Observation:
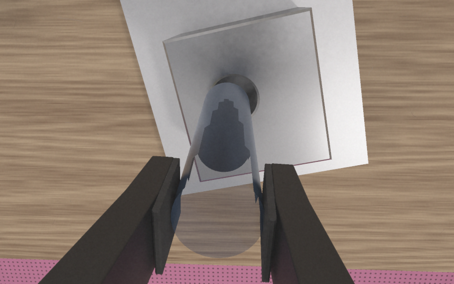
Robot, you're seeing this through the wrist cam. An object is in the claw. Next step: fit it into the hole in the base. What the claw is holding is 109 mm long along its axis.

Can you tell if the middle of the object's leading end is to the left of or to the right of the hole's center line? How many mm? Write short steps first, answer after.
Tip at (226, 104), hole at (233, 99)
Gap along the axis ≈ 8.8 mm
Pushed straight in, it lands at (227, 100)
Its miss has a component of 6.0 px left
Scale that way ≈ 1.82 px/mm
Offset = 6.0 / 1.82 = 3.3 mm
=> Left, 3.3 mm
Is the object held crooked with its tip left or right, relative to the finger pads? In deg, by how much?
Left, 2°
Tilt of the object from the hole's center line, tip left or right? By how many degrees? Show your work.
Tip at (226, 104)
50 mm back along its center line: (224, 137)
If it were straight, that would be at (219, 135)
The difference has a component of 4.7 px right
At about 2.5 px/mm, that's 4.7 / 2.5 = 1.9 mm
Its tail end leans asin(1.9 / 50) = 2° that way, so its tip points left
=> Left, 2°
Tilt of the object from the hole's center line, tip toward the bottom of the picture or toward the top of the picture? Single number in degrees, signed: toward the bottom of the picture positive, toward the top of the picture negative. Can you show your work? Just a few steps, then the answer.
Tip at (226, 104)
50 mm back along its center line: (224, 137)
If it were straight, that would be at (219, 135)
The difference has a component of 1.7 px toward the bottom of the picture
At about 2.36 px/mm, that's 1.7 / 2.36 = 0.7 mm
Its tail end leans asin(0.7 / 50) = 1° that way, so its tip points toward the top of the picture
=> -1
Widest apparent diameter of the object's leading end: 40 px
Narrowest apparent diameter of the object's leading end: 39 px
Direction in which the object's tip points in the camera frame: [0.02, -0.36, 0.93]
